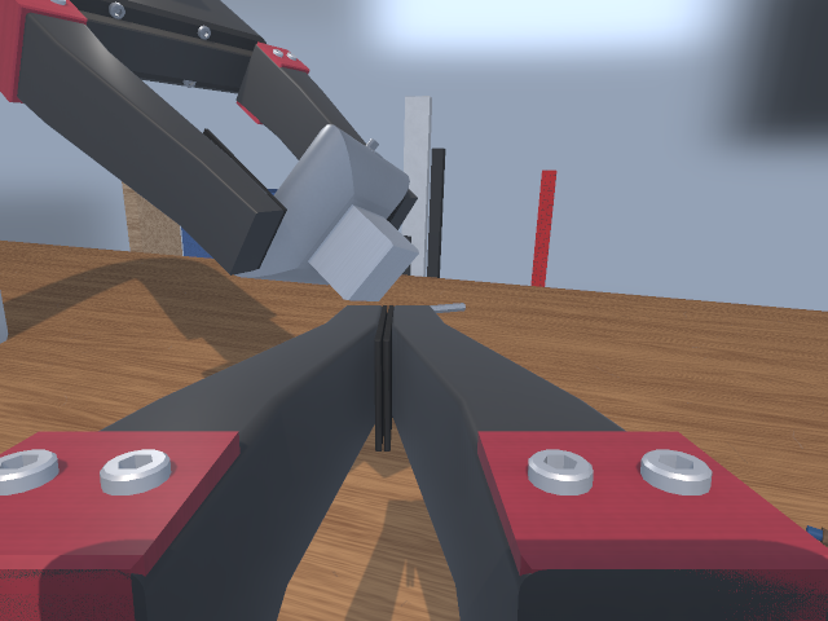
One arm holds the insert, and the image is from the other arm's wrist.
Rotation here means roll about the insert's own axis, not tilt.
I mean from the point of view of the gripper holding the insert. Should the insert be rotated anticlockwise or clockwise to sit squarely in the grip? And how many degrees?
18° clockwise
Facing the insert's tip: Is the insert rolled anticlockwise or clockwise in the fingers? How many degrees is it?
18° clockwise
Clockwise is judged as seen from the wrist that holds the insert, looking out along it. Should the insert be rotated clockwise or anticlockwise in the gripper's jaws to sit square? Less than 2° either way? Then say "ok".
clockwise
